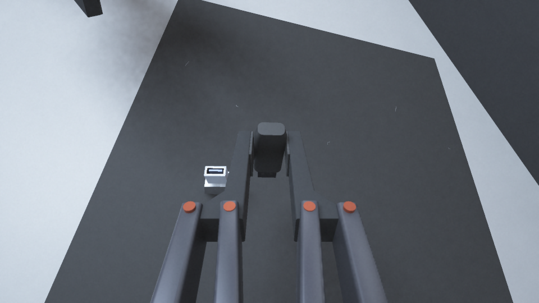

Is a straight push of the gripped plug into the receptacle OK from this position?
Not yet. Tilt the gripped plug's tail end 4° left, pivoting on its tip. Shift the gripped plug 34 mm left and 19 mm away from the camera. Then guide it straight in.
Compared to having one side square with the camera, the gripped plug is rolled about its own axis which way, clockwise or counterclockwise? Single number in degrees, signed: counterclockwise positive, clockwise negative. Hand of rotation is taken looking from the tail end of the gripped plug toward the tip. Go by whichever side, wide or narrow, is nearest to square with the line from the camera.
5
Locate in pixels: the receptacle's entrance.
(215, 171)
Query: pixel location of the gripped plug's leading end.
(266, 174)
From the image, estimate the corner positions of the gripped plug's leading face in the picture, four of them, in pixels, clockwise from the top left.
(257, 171), (275, 171), (275, 177), (257, 177)
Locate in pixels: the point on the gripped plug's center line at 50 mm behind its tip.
(271, 130)
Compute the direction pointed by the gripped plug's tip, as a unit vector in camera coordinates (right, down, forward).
[-0.05, 0.52, 0.85]
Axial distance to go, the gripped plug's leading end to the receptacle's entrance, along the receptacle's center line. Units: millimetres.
14 mm
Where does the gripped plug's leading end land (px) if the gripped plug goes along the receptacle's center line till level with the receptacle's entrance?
(266, 182)
